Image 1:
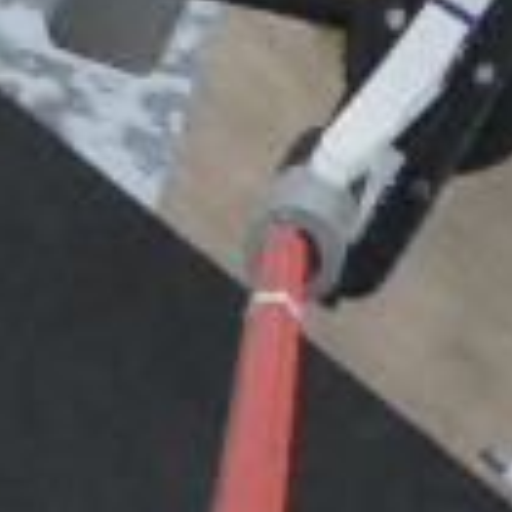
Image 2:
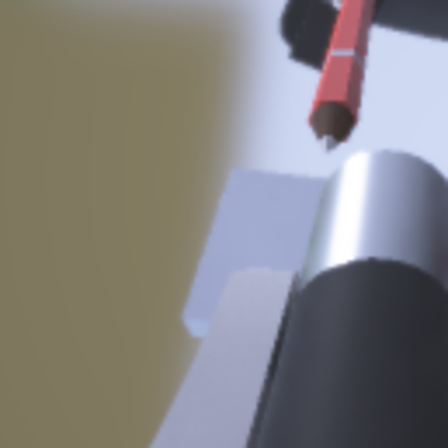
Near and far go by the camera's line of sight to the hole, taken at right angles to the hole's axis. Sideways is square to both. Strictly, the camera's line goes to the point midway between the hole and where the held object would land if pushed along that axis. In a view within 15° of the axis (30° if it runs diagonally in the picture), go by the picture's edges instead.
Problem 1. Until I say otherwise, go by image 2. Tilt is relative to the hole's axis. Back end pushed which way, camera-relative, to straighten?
Toward the camera.
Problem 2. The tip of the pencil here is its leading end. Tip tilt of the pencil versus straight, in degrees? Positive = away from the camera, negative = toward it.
-6°
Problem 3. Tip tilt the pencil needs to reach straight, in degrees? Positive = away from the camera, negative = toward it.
+6°
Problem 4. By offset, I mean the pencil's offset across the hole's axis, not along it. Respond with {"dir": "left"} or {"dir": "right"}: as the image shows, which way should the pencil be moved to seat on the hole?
{"dir": "right"}
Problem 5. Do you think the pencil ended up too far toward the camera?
Yes
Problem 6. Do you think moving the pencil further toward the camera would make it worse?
Yes
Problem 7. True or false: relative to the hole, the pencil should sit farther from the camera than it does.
True
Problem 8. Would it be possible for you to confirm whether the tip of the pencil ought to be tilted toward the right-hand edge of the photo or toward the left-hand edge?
It ought to be tilted toward the left-hand edge.
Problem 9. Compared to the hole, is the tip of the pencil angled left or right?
Right.
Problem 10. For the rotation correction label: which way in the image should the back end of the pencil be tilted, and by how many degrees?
Right, 2°
